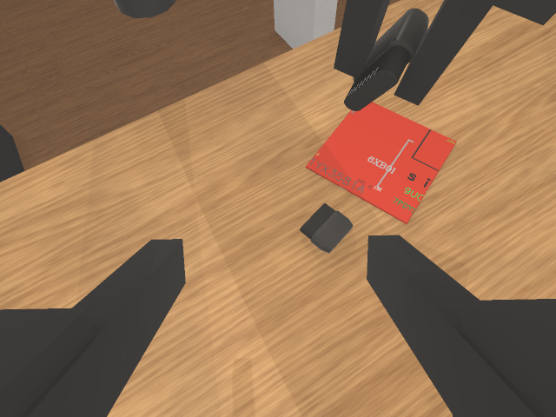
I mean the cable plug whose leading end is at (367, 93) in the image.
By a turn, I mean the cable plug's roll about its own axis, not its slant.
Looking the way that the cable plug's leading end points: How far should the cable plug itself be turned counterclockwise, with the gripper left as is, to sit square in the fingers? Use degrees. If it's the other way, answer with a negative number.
-18.7
